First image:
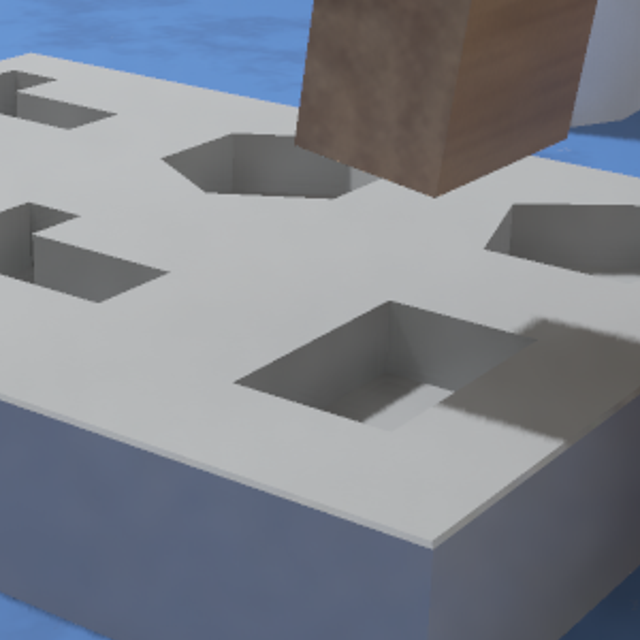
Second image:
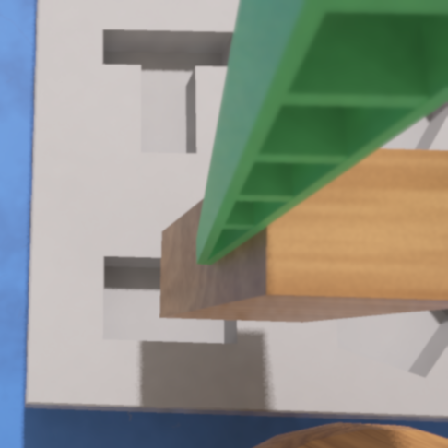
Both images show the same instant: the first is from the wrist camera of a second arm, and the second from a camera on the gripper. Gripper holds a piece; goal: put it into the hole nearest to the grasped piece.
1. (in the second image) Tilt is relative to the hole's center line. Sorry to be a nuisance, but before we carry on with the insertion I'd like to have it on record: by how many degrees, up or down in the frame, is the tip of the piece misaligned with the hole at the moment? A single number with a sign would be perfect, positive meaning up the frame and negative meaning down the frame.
+7°
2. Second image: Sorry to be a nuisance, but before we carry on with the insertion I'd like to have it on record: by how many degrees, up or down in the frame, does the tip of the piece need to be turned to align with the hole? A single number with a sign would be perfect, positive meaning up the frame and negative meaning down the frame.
-7°
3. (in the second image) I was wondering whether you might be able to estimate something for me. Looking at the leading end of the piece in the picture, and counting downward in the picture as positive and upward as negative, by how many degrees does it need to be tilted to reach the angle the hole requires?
+7°
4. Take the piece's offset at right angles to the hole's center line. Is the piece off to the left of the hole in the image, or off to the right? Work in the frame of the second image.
It's off to the right.
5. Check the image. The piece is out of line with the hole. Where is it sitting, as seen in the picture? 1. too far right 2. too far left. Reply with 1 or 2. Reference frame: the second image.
1
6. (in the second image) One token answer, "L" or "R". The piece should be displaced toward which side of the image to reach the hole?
L
